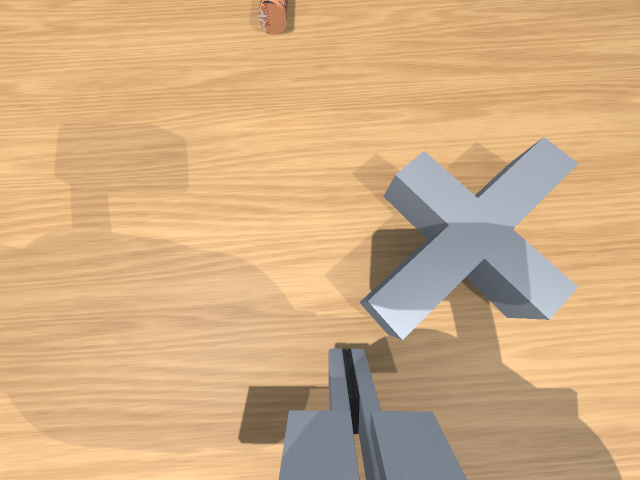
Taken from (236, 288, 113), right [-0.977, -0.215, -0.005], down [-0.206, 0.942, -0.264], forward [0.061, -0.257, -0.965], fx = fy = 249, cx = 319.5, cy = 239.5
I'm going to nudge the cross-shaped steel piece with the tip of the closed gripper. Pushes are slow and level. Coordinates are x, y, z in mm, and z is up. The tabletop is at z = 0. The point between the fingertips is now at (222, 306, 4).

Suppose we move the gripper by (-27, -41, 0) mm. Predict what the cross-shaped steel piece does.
It slides along with almost no turn.

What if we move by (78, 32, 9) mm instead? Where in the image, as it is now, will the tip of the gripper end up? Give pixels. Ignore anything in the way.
(112, 412)
